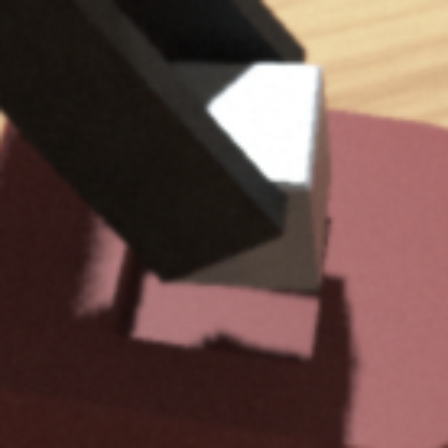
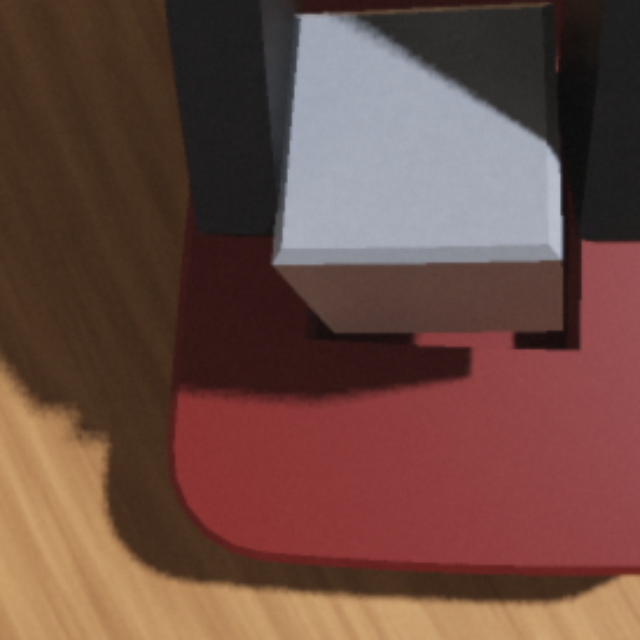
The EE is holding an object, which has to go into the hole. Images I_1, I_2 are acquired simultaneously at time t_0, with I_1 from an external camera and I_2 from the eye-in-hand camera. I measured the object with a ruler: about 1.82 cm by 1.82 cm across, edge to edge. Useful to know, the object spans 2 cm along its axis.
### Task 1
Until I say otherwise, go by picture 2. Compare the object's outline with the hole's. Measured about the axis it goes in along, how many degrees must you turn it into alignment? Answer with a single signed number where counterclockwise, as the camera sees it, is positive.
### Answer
-2 degrees
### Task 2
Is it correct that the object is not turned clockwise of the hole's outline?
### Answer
Yes
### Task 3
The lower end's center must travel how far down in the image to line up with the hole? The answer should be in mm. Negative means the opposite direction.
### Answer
-3
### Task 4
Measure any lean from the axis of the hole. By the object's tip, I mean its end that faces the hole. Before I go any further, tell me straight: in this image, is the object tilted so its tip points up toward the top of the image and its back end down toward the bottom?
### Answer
No
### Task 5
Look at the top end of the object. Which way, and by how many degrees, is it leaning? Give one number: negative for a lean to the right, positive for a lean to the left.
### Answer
+7°
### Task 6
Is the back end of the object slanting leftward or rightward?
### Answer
It slants leftward.
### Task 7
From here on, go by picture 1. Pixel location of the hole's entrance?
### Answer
(220, 273)
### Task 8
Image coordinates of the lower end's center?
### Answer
(250, 229)
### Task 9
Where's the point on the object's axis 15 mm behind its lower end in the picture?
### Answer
(240, 148)
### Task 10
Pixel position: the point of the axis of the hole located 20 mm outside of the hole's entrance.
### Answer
(229, 153)
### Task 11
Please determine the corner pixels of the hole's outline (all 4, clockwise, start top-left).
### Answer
(138, 189), (331, 218), (309, 364), (104, 332)
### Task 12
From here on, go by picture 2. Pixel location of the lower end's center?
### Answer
(450, 226)
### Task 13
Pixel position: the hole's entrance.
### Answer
(448, 211)
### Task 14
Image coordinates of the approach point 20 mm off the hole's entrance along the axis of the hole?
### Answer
(454, 148)
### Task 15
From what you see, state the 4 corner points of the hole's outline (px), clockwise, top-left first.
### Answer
(324, 79), (581, 90), (580, 350), (305, 339)
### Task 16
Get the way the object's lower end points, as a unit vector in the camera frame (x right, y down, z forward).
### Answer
[0.15, 0.42, 0.90]
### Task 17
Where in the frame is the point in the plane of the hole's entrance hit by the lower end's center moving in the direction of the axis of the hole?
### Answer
(448, 245)
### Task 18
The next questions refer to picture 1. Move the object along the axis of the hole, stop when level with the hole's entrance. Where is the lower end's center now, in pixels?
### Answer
(246, 277)
